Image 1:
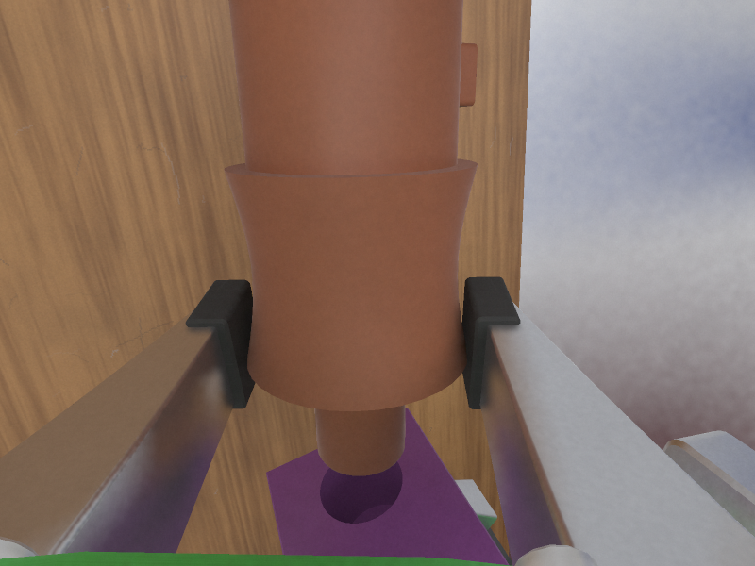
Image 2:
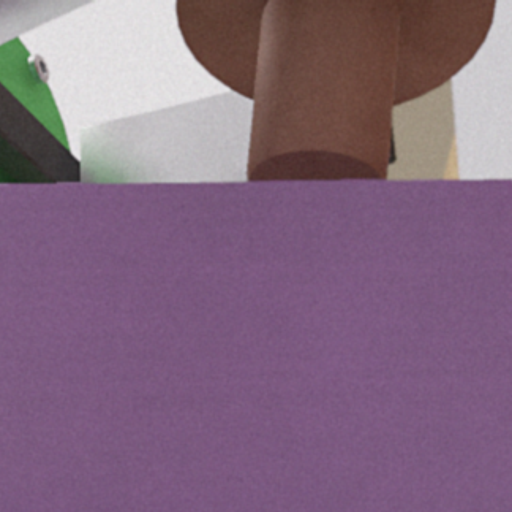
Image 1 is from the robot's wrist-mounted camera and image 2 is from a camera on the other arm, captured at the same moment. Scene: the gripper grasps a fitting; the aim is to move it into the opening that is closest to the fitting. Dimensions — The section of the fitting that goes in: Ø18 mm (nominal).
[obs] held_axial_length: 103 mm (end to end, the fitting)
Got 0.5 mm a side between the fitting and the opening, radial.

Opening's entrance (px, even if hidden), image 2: (338, 283)
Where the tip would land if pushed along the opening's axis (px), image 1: (375, 486)
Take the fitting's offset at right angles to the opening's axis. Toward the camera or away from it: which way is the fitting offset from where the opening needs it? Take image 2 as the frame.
Toward
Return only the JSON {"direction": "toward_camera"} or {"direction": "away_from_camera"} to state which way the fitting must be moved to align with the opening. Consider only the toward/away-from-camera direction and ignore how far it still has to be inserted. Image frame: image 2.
{"direction": "away_from_camera"}
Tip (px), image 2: (315, 186)
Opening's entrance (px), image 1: (361, 483)
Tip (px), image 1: (361, 446)
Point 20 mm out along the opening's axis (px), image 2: (326, 158)
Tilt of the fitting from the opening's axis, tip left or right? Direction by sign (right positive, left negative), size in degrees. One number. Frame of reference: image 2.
-10
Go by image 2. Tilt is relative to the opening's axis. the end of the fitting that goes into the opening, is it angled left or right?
left
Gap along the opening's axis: 13.0 mm
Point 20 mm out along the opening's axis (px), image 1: (338, 420)
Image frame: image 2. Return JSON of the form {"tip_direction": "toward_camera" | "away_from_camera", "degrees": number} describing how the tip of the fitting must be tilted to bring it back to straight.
{"tip_direction": "toward_camera", "degrees": 13}
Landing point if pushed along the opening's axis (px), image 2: (322, 270)
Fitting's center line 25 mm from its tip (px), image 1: (357, 336)
